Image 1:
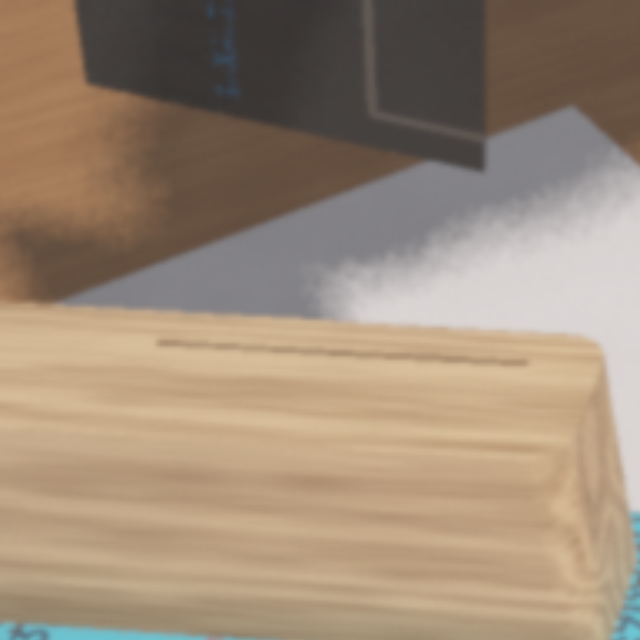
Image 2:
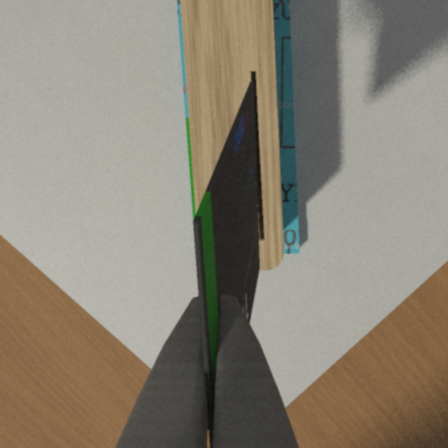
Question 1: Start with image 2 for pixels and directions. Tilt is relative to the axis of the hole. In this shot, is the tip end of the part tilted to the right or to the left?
It's tilted to the right.

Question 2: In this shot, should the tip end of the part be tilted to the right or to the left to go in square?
It should be tilted to the left.

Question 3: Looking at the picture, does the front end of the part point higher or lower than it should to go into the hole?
higher

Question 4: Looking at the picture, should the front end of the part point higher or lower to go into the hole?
lower

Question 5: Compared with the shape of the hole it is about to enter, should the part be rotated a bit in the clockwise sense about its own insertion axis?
No

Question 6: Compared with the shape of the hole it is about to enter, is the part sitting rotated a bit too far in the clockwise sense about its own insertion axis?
Yes

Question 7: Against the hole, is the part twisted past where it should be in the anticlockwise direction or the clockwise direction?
clockwise
